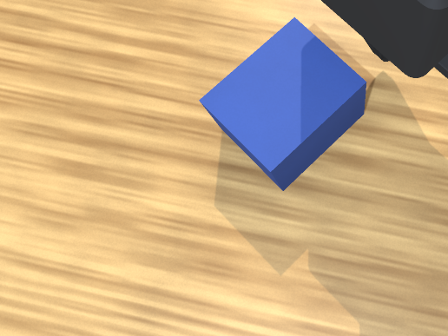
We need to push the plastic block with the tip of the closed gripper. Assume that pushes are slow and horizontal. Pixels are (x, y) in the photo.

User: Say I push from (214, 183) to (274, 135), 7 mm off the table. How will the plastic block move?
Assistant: It slides along with almost no turn.
